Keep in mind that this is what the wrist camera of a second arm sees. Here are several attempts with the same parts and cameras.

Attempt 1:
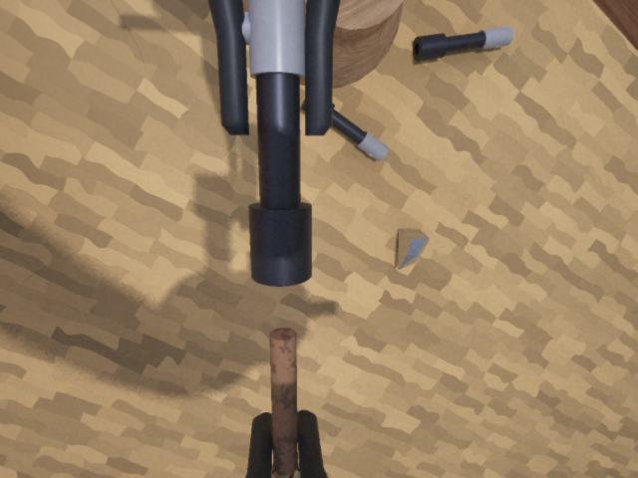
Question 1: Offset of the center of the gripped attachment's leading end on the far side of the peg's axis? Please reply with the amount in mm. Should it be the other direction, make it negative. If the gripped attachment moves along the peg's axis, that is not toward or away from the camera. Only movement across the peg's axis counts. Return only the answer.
0
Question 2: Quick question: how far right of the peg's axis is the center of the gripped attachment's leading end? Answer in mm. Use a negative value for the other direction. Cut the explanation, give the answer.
0
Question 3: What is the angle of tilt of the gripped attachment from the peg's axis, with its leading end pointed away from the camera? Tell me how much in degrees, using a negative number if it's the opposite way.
0.0

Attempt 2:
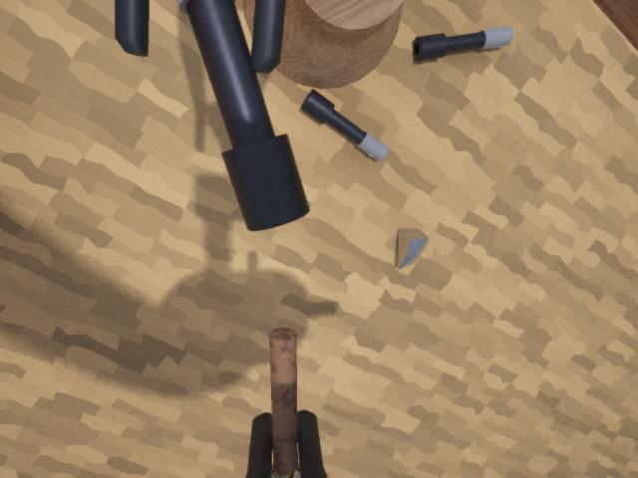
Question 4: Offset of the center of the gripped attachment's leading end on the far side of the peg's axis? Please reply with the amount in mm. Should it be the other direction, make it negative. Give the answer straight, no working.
-3
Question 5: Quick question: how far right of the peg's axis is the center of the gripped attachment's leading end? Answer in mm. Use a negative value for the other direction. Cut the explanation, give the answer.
0

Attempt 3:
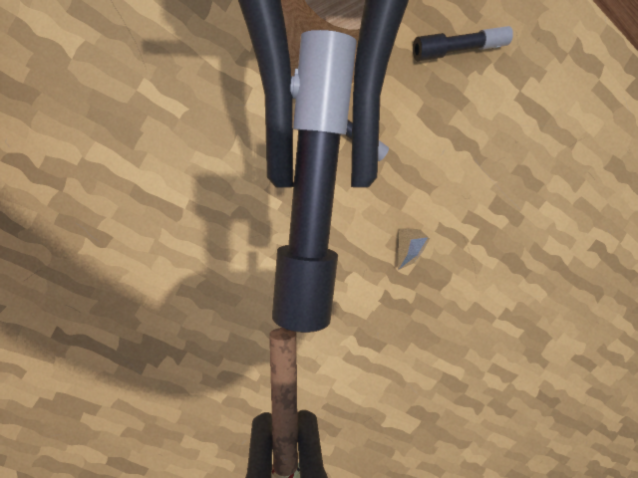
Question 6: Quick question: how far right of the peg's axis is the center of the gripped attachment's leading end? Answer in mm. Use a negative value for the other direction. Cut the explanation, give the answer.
4
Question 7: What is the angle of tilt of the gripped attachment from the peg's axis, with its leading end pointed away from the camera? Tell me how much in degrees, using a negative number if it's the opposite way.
0.5

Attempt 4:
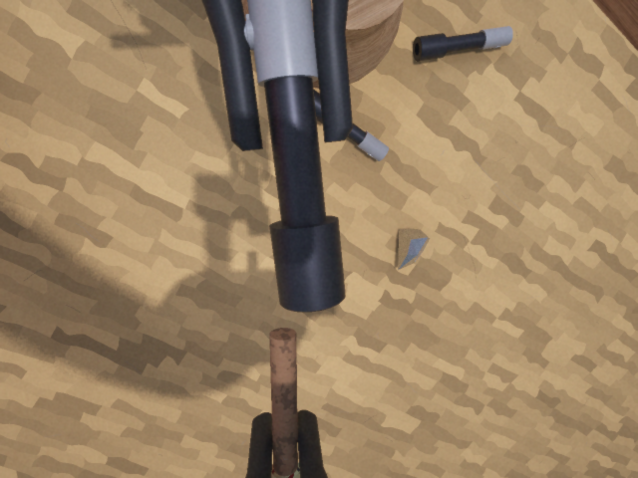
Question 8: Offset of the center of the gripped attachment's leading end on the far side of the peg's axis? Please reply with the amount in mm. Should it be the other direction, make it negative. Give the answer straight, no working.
-9
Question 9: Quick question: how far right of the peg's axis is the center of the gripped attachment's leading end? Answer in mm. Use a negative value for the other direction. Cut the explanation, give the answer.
6
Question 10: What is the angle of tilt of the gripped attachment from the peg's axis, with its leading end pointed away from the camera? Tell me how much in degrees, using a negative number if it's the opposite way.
-1.1

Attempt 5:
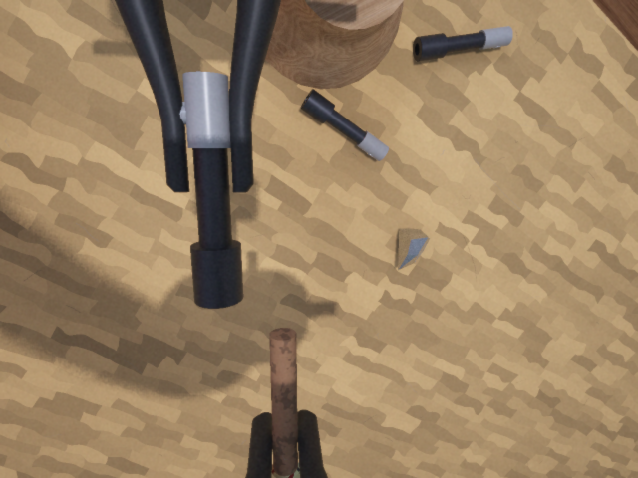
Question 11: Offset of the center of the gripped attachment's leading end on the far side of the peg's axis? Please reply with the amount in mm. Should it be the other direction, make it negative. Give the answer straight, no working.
23
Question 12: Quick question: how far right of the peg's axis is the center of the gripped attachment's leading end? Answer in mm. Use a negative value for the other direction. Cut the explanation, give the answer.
-15
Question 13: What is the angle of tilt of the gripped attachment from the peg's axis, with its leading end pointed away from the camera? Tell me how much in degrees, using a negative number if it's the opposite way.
0.0

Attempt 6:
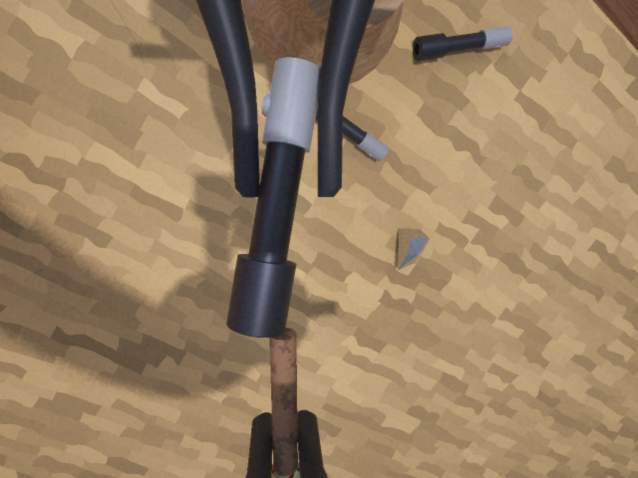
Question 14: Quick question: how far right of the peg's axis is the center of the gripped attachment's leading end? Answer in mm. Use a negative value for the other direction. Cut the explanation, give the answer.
-6
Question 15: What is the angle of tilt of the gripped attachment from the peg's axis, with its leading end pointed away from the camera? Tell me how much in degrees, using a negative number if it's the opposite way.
-8.9

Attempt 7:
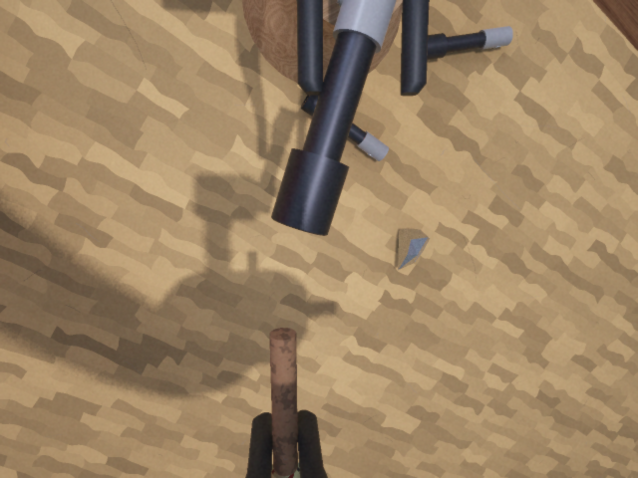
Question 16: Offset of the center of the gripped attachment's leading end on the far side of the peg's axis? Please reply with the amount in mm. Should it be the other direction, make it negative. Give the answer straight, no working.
4
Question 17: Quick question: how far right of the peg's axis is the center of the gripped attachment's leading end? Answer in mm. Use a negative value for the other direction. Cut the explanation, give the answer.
4
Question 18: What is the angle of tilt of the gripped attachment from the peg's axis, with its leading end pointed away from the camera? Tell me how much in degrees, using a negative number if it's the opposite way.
-4.7

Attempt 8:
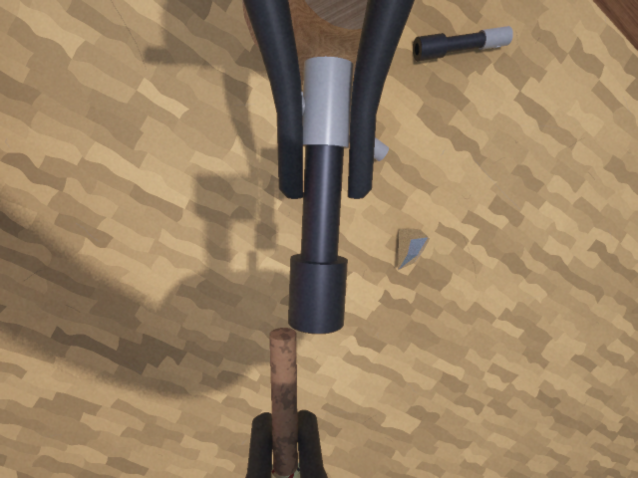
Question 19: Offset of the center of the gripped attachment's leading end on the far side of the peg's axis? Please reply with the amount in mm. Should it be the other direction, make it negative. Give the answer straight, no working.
3
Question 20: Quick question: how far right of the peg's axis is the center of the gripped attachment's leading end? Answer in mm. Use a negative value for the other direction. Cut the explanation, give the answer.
8
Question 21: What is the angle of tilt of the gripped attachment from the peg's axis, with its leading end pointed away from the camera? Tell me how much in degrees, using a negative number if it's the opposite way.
-4.5
